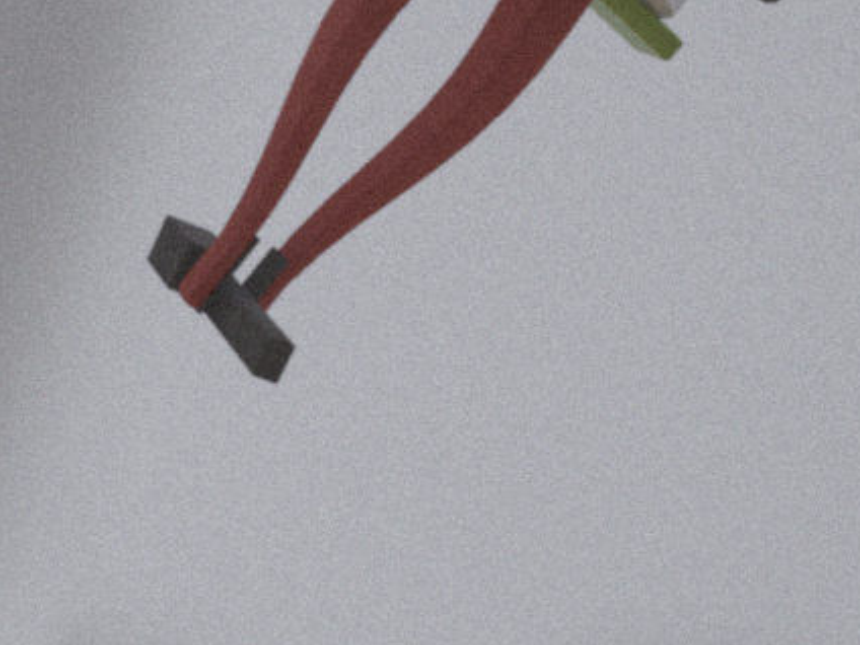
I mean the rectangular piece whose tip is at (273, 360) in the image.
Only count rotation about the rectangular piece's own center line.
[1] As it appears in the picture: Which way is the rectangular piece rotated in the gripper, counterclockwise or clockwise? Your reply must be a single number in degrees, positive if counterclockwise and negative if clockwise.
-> 14

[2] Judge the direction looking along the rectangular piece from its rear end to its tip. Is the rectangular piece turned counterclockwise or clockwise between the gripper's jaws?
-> Clockwise

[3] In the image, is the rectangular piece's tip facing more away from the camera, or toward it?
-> Toward

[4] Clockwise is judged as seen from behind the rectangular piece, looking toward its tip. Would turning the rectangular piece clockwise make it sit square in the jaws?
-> No
